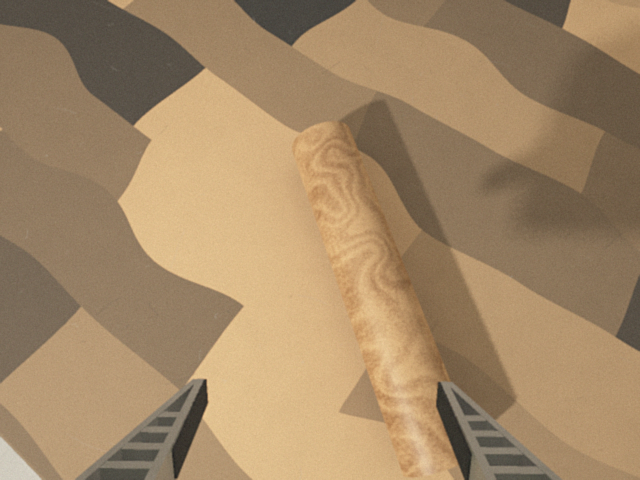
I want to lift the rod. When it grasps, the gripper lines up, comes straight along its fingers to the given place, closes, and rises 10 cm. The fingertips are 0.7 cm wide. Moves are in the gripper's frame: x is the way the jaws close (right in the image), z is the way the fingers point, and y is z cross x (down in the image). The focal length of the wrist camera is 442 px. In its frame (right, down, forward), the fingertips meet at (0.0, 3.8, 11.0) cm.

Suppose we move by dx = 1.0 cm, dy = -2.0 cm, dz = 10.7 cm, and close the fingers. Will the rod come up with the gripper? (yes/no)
no
